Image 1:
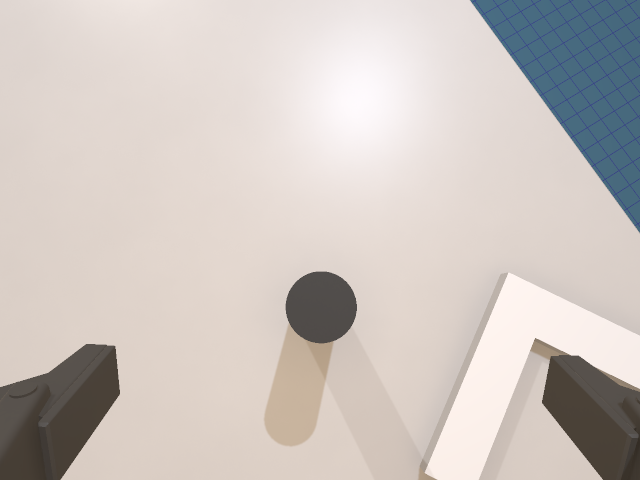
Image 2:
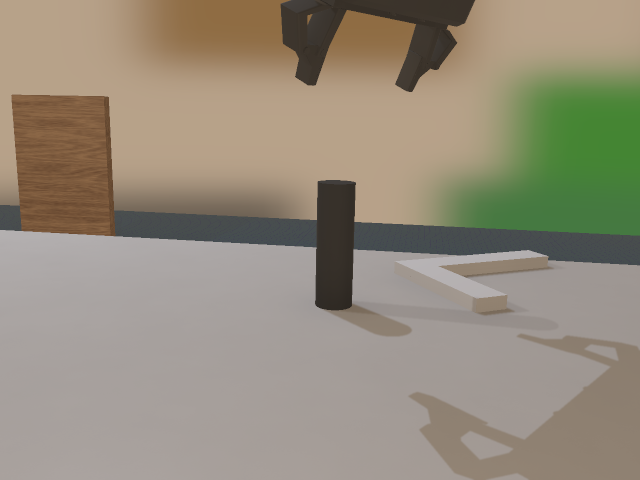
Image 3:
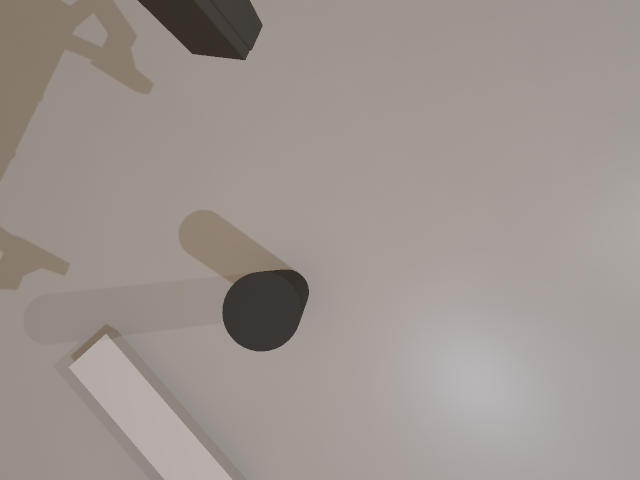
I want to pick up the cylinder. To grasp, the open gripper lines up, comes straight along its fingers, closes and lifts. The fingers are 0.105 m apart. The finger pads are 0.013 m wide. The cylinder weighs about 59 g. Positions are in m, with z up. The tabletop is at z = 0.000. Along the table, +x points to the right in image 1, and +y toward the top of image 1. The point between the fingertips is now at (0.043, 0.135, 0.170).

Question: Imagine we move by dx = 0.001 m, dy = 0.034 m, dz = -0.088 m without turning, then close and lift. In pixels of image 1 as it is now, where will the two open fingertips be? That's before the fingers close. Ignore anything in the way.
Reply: (206, 268) and (439, 274)

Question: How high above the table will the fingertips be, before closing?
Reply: 0.082 m

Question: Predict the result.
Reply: It's held firmly, and lifts cleanly.

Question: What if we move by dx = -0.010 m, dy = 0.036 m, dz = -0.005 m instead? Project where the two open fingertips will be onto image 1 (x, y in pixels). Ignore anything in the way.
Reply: (97, 226) and (486, 238)

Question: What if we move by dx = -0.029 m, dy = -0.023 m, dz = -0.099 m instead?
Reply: (141, 395) and (374, 399)

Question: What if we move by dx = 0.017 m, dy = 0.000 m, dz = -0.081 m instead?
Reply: (239, 346) and (486, 351)

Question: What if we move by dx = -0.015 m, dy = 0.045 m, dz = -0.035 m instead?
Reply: (125, 219) and (436, 228)

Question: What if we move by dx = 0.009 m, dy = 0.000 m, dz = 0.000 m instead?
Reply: (157, 369) and (582, 378)
